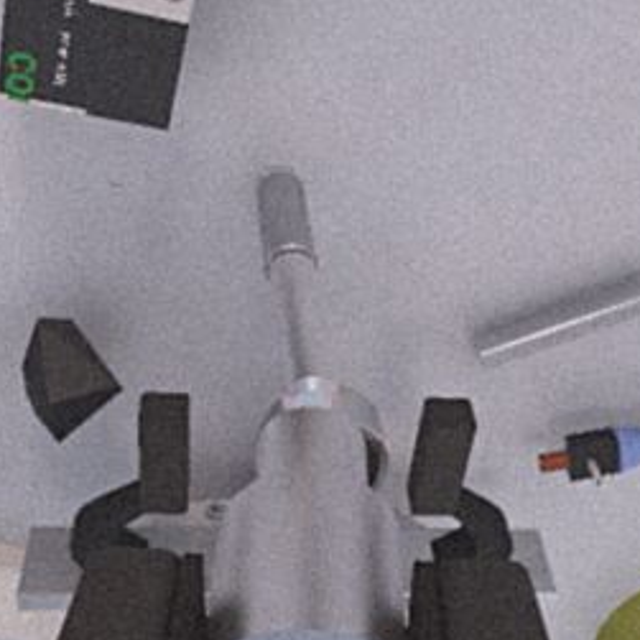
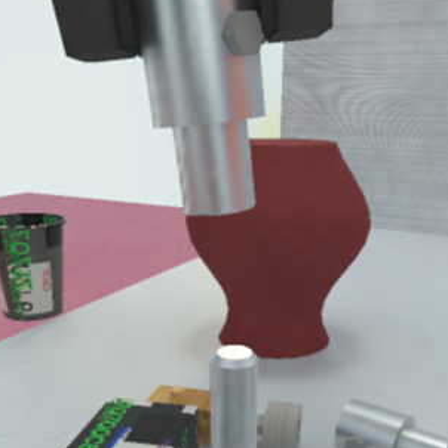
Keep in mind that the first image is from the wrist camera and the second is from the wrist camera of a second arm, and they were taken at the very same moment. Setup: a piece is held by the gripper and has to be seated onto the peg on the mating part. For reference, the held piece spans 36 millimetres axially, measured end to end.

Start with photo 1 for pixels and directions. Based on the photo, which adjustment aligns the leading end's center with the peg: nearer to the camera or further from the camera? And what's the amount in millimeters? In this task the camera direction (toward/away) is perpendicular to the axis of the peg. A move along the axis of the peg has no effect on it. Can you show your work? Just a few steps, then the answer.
Photo 1: leading end at (311, 447), peg at (312, 405)
Photo 2: leading end at (219, 209), peg at (234, 352)
Let g be the gap along the axis, d the offset away from photo 1's camera, and s the offset to the right in photo 1
s ≈ -0.9 mm
In photo 1 it looks 5.1 mm out along the axis: 0.63 g + 0.78 d = 5.1
In photo 2 it looks 26.4 mm out along the axis: 0.92 g - 0.38 d + 0.06 s = 26.4
Solving: g = 23.6 mm, d = -12.5 mm
=> 12.5 mm further
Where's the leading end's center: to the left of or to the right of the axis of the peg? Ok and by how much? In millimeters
0.9 mm left
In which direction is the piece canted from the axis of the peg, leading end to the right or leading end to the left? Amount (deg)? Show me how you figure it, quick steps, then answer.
Leading end at (311, 447)
20 mm back along its center line: (307, 571)
If it were straight, that would be at (329, 572)
The difference has a component of 21.3 px to the left
At about 9.44 px/mm, that's 21.3 / 9.44 = 2.3 mm
Its rear end leans asin(2.3 / 20) = 7° that way, so its leading end points to the right
=> 7° right
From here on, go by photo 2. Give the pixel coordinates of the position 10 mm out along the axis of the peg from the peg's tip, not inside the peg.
(234, 299)
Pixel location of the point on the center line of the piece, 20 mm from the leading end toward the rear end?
(206, 92)
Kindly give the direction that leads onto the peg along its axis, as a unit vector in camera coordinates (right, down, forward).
[-0.01, 0.93, 0.37]
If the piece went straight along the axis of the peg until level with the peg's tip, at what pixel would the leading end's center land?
(219, 328)
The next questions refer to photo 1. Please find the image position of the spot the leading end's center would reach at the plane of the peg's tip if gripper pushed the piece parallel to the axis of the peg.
(296, 339)
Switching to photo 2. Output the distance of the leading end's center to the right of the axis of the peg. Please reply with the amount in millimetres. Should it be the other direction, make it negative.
-2.8
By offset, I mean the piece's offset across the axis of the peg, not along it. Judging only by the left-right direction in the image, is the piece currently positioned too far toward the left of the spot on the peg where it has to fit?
Yes
